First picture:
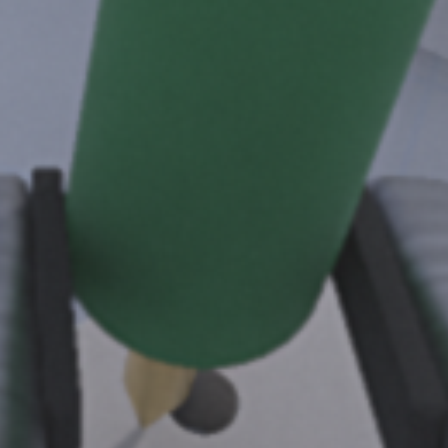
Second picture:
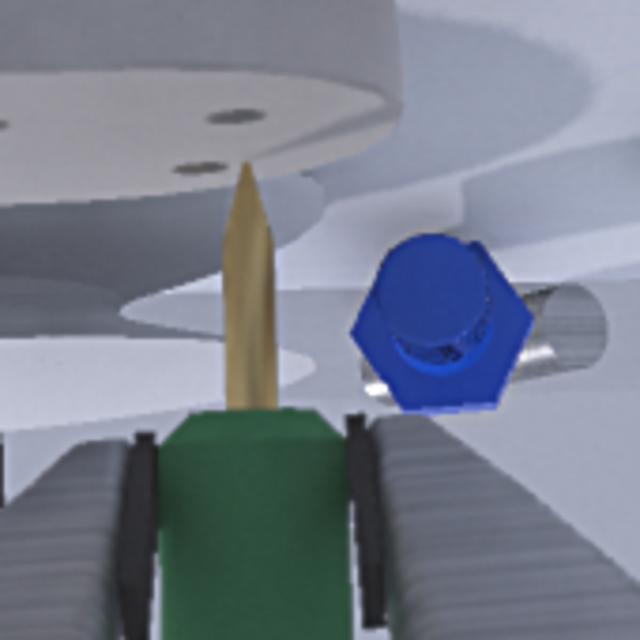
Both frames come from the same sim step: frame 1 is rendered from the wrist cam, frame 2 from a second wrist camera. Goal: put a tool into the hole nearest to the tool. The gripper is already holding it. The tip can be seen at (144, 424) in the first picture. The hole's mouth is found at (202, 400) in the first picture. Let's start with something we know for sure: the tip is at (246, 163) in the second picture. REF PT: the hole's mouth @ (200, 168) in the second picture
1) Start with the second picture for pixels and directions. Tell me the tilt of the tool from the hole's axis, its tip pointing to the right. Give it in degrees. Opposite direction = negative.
2.6
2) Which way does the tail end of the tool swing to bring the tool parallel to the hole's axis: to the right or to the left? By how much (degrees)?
Right, 2.6°
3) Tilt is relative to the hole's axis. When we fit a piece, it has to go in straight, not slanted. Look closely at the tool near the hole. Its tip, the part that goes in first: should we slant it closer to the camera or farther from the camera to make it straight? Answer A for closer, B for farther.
B
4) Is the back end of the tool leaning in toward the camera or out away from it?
away
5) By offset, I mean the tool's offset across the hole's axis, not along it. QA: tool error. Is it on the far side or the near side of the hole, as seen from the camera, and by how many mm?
Near side, 2 mm
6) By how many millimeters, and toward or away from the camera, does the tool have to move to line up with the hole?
2 mm away from the camera.
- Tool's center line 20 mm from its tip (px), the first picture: (198, 226)
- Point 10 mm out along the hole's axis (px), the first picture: (222, 315)
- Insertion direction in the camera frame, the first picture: [0.01, 0.58, 0.82]
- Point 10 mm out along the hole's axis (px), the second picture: (209, 319)
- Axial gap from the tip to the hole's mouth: 0 mm
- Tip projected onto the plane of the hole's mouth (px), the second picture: (246, 160)
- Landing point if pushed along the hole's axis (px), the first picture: (144, 426)
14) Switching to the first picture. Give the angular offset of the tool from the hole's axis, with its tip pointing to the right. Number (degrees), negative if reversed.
-2.1
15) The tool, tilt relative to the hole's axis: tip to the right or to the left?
Left
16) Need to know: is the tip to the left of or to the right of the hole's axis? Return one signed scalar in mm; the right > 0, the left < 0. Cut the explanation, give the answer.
-3
